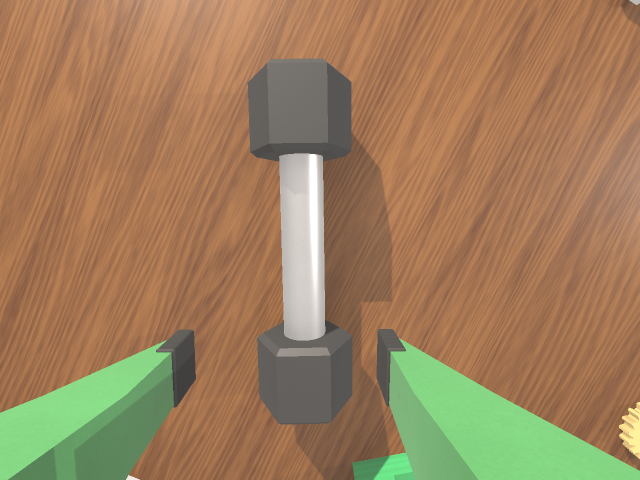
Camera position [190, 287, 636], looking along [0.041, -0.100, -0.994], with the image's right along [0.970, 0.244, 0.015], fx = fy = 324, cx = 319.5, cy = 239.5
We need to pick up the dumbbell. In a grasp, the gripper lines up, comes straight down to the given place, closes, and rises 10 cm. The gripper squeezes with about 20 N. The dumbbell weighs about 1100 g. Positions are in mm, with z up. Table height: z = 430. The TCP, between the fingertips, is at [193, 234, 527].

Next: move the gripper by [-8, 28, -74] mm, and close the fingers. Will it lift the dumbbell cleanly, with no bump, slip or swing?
Yes
